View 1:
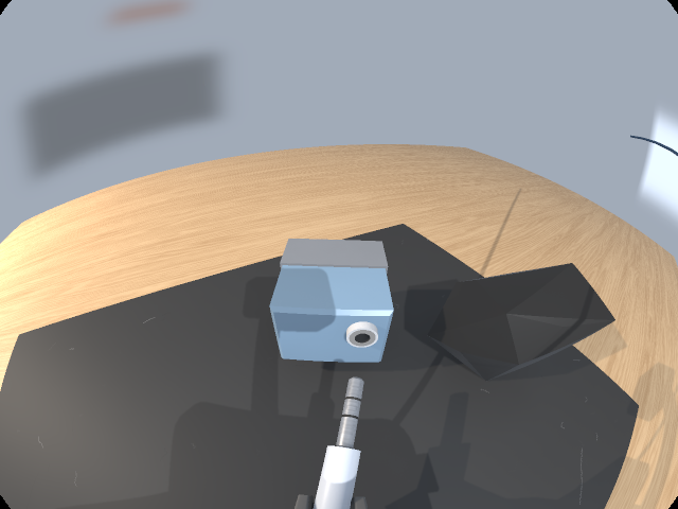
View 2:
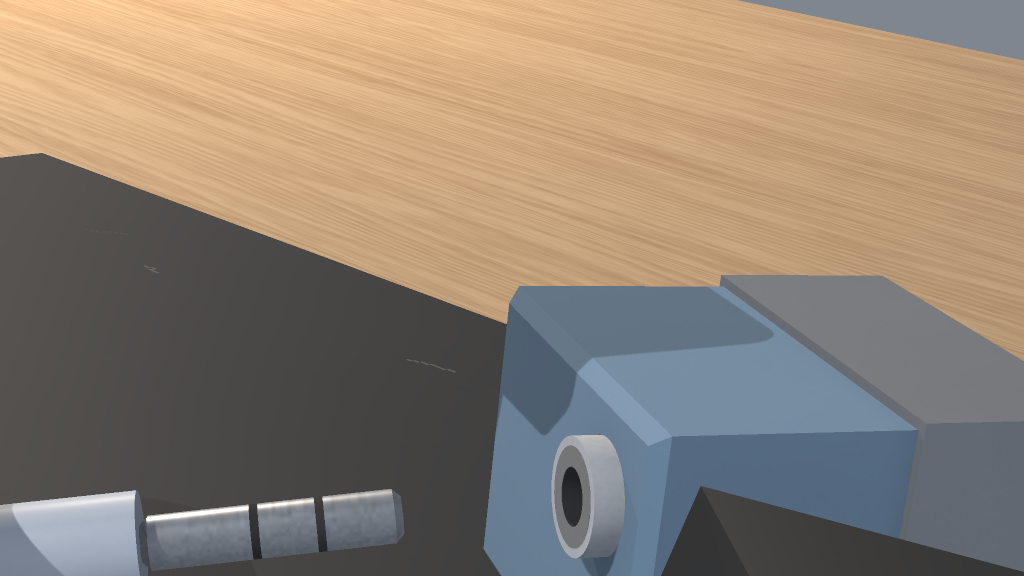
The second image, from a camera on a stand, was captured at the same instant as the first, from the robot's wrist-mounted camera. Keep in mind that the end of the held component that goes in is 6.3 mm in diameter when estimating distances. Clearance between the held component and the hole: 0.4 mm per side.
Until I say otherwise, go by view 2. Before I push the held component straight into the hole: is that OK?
Not yet. Tilt the held component's rear end 4 deg up in the image and 12 deg toward the camera, pivoting on its tip. Shift the held component 1.4 mm up in the image and 3.9 mm toward the camera. Then slide it straight in.
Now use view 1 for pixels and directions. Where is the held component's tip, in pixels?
(356, 378)
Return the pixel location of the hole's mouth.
(362, 338)
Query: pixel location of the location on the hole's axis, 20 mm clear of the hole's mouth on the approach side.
(364, 376)
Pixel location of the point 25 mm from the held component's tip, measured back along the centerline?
(346, 436)
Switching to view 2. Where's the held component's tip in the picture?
(402, 515)
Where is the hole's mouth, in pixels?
(572, 496)
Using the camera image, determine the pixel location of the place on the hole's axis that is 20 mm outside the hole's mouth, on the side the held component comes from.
(408, 502)
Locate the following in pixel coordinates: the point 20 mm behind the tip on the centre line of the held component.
(229, 534)
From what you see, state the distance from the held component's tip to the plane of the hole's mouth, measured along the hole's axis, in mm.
19.8 mm
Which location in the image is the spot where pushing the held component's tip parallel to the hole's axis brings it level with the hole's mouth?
(561, 508)
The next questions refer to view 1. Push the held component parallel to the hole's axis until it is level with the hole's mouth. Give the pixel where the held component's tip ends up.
(355, 342)
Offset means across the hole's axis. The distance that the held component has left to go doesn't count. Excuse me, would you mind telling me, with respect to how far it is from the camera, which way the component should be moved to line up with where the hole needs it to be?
Nearer the camera
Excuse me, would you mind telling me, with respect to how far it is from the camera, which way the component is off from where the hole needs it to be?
Too far from the camera
